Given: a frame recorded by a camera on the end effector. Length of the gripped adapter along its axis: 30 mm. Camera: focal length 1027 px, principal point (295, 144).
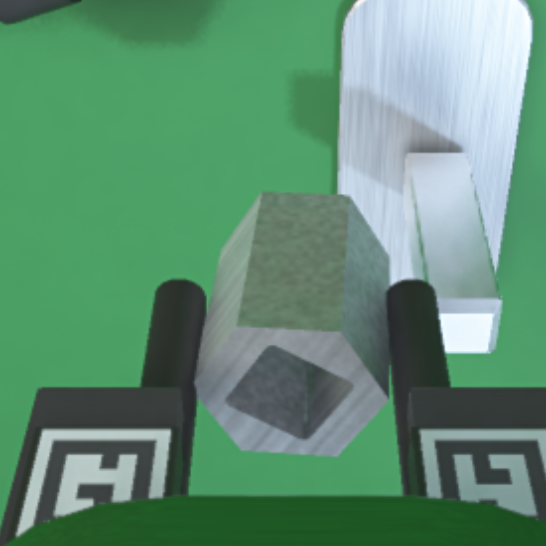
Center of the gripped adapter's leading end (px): (305, 252)
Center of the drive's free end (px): (463, 333)
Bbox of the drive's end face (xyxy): [430, 311, 497, 354]
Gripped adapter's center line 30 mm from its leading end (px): (288, 393)
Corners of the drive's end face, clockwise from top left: (435, 311), (497, 311), (490, 354), (430, 354)
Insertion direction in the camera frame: [0.00, -0.57, 0.82]
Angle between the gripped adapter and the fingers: 5°
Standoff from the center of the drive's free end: 3.9 mm
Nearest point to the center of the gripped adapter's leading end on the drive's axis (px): (466, 350)
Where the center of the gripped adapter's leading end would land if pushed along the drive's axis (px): (305, 235)
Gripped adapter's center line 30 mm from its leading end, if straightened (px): (307, 401)
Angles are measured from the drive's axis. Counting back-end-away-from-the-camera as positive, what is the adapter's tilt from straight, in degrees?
-3 degrees
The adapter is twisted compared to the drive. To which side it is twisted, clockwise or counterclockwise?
Clockwise
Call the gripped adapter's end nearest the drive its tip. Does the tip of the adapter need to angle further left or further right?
Further left
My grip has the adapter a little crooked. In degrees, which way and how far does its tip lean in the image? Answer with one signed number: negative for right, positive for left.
-4°
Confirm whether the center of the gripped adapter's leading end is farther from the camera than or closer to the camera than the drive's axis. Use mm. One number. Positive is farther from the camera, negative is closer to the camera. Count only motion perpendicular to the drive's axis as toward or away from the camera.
-25.2
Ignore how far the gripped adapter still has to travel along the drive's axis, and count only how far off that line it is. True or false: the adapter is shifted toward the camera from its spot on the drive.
True
